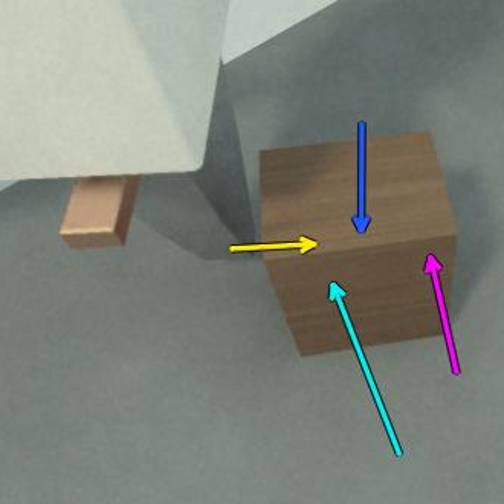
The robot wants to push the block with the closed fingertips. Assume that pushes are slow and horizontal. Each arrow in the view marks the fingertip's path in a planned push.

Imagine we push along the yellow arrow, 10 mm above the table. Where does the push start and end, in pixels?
From (231, 248) to (313, 244)

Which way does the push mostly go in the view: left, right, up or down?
right

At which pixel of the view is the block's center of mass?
(361, 251)

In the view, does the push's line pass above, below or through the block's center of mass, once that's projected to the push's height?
Above it

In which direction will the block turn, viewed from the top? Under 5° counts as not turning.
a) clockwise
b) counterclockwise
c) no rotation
a
